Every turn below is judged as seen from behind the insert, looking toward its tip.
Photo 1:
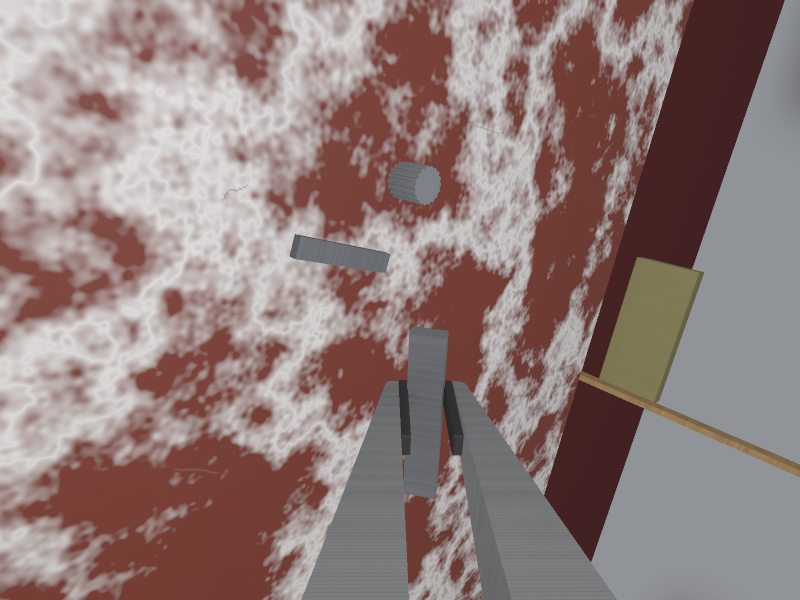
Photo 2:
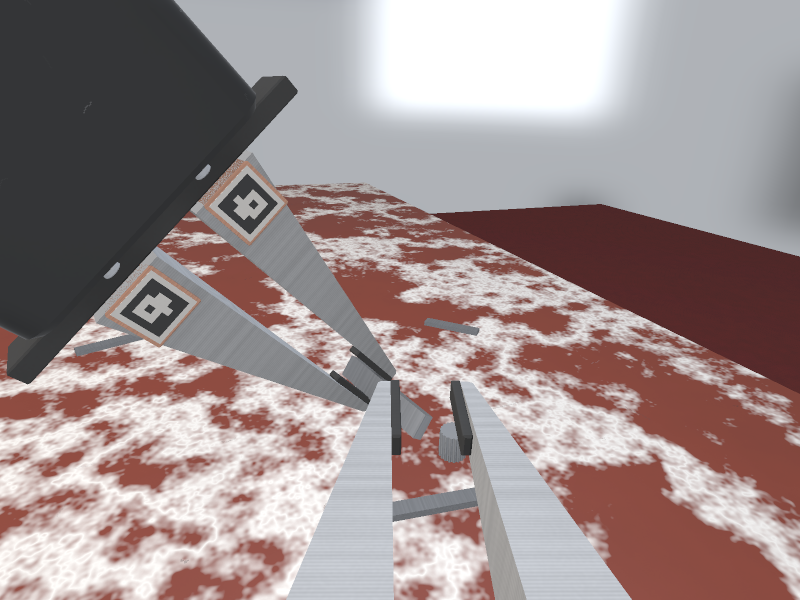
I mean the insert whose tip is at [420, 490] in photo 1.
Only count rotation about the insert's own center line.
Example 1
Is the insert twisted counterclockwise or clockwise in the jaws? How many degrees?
clockwise, 14°

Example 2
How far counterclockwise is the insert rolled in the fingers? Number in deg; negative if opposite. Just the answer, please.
-14
